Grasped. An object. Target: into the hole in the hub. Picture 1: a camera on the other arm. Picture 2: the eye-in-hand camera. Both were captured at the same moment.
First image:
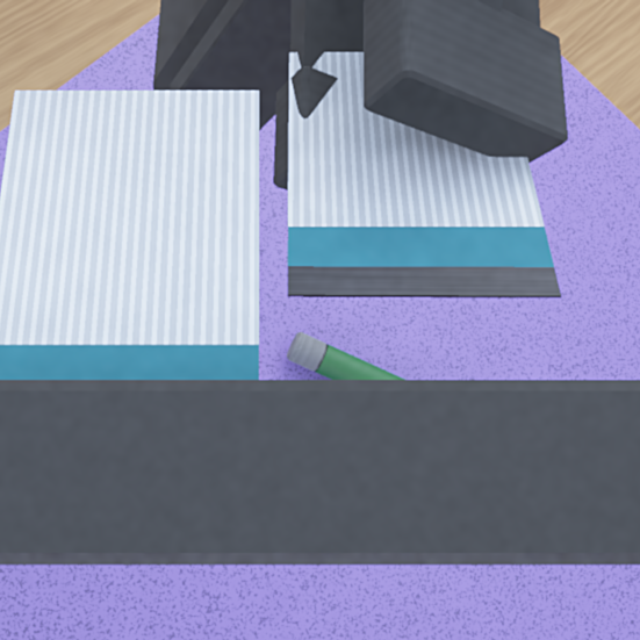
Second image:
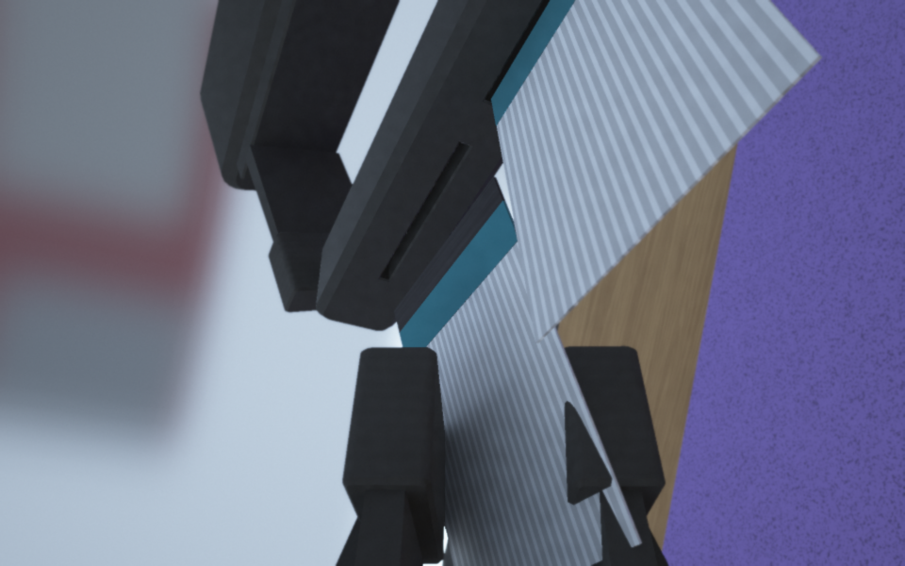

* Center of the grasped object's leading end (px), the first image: [423, 296]
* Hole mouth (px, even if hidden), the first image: [484, 399]
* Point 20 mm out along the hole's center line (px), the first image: [465, 228]
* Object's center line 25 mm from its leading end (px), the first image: [404, 139]
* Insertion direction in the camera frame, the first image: [0.00, 0.94, -0.34]
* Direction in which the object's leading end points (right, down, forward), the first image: [-0.03, 0.84, -0.55]
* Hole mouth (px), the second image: [420, 219]
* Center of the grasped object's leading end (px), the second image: [439, 251]
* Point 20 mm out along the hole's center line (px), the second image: [423, 321]
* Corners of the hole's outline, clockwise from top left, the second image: [459, 143], [470, 147], [388, 280], [380, 278]
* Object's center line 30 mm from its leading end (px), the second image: [502, 462]
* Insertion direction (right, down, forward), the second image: [-0.06, -0.75, 0.66]
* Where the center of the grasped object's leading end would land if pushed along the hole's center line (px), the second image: [435, 195]
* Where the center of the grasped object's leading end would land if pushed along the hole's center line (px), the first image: [431, 400]
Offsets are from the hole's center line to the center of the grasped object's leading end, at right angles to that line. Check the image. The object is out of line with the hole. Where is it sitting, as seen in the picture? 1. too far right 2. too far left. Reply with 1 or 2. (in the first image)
2
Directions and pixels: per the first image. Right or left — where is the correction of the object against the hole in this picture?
Right
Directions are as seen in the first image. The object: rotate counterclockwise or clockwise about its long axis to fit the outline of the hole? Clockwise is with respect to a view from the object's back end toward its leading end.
Counterclockwise
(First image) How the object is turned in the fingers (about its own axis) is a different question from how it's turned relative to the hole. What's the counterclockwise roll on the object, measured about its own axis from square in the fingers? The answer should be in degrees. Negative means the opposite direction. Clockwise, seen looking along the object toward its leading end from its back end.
-32
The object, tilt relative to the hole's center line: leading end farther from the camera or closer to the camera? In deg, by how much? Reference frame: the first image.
Closer, 13°
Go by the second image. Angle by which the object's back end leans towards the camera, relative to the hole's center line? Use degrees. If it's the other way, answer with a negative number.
-7
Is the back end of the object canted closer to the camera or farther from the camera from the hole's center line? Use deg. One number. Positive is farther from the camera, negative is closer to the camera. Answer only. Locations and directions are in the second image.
+7
